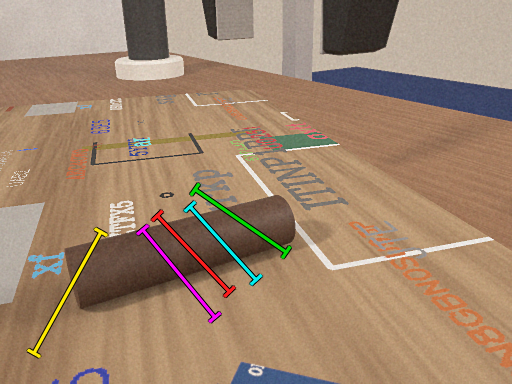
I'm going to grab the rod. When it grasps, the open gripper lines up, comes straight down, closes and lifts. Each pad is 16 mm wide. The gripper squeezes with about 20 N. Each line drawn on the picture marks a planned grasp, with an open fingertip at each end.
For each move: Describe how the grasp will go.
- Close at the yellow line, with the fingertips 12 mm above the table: It slips out of the fingers as they lift.
